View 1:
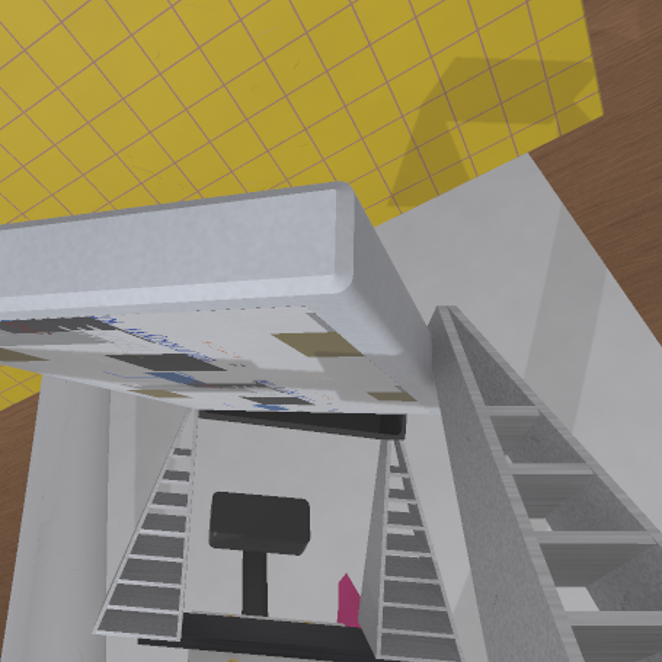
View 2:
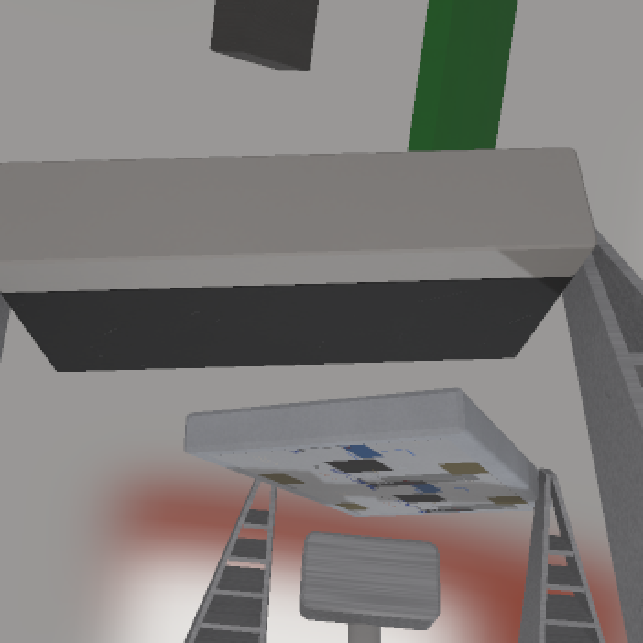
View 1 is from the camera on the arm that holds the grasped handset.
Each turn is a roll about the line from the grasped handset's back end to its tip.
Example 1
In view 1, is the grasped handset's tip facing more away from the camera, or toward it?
away
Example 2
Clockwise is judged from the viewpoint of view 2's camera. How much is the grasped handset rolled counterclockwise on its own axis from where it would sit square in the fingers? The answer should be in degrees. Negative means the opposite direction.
+4
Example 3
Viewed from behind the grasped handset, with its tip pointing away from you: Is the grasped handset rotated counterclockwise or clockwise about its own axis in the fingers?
clockwise
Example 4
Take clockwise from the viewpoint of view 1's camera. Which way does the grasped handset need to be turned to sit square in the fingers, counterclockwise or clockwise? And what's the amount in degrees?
4° counterclockwise
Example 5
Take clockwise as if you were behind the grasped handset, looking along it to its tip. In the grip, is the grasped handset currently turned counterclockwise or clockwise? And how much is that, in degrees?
4° clockwise
